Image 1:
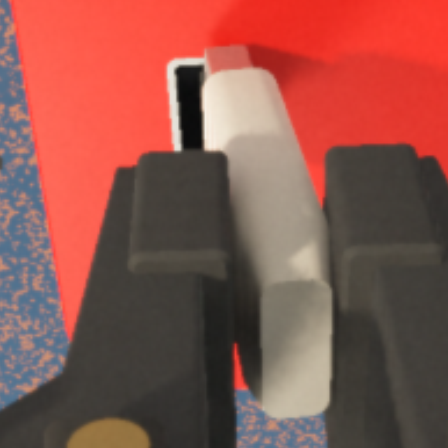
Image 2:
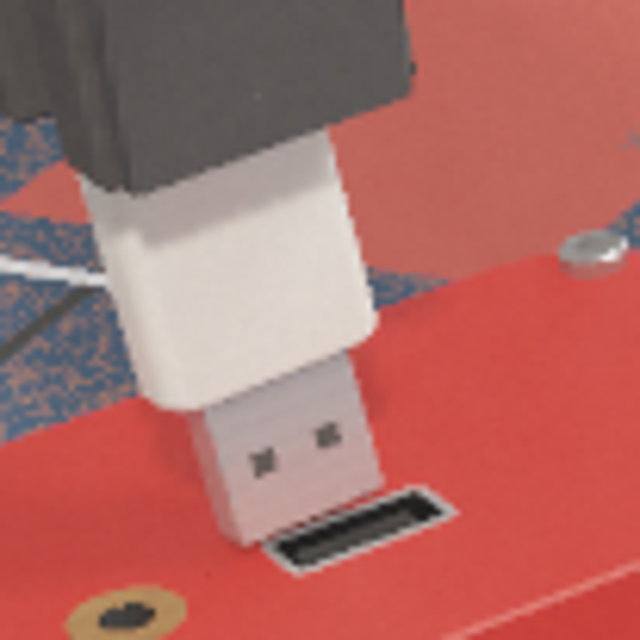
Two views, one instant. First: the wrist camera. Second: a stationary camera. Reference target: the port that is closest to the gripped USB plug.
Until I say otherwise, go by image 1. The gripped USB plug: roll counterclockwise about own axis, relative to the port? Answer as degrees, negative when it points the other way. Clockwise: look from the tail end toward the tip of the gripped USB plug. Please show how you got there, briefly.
Across its tip, its midline runs from (205, 98) to (247, 95)
Matched to the port, that would run from (205, 99) to (247, 94)
So it's rolled about 2° clockwise
=> -2
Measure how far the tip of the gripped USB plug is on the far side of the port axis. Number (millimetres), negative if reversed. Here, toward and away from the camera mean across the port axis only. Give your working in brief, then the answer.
Image 1: tip at (226, 97), port at (200, 114)
Image 2: tip at (302, 510), port at (358, 530)
Let g be the gap along the axis, d the offset away from image 1's camera, and s the offset to the right in image 1
s ≈ 2.9 mm
In image 1 it looks -1.9 mm out along the axis: 0.5 g + 0.87 d - 0.02 s = -1.9
In image 2 it looks 2.1 mm out along the axis: 0.89 g + 0.17 d + 0.43 s = 2.1
Solving: g = 1.5 mm, d = -3.0 mm
=> -3.0
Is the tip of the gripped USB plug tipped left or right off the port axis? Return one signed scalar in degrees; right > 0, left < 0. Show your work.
Tip at (226, 97)
30 mm back along its center line: (266, 243)
If it were straight, that would be at (233, 263)
The difference has a component of 33.7 px right
At about 11.37 px/mm, that's 33.7 / 11.37 = 3.0 mm
Its tail end leans asin(3.0 / 30) = 6° that way, so its tip points left
=> -6
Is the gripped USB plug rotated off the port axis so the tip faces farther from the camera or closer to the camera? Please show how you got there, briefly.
If it were straight, the gripped USB plug would be seen about 29° from end-on
It's seen about 26° from end-on
Its tail end leans 29 - 26 = 3° closer to the camera, so its tip points farther from the camera
=> farther
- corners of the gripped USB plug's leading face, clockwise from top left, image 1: (203, 46), (246, 43), (247, 144), (207, 148)
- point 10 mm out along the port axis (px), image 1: (200, 162)
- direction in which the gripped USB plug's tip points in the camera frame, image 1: [-0.09, -0.55, 0.83]
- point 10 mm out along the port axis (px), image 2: (339, 409)
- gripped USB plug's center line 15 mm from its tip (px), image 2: (251, 326)
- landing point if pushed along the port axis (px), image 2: (305, 528)
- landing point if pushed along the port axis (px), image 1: (226, 90)
